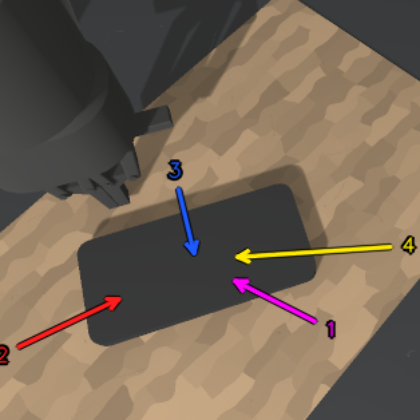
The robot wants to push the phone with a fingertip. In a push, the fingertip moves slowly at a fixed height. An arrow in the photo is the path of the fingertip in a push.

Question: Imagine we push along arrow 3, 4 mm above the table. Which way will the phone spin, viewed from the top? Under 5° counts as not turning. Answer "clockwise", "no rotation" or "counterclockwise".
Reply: no rotation
